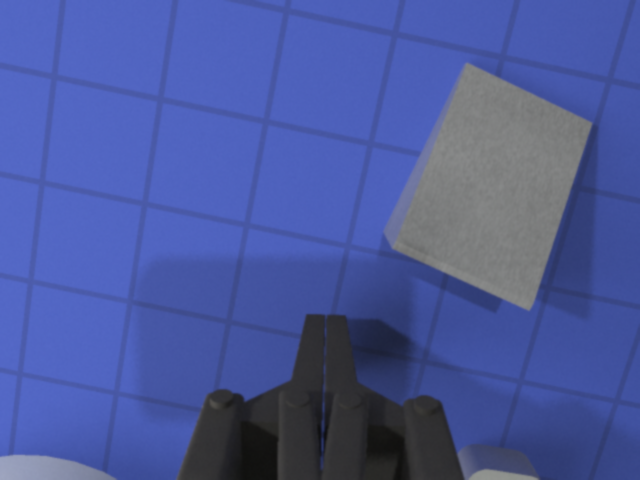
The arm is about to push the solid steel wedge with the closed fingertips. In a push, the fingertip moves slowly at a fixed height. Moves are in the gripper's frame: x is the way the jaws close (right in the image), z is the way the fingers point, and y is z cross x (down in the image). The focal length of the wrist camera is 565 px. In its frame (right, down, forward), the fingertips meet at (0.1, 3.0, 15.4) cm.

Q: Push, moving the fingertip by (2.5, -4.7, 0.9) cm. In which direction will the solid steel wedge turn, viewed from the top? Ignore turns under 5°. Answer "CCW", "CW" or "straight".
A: CW

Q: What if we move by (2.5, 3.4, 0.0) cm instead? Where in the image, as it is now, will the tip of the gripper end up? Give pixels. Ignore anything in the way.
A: (407, 452)

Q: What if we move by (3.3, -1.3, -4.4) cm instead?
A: (495, 426)
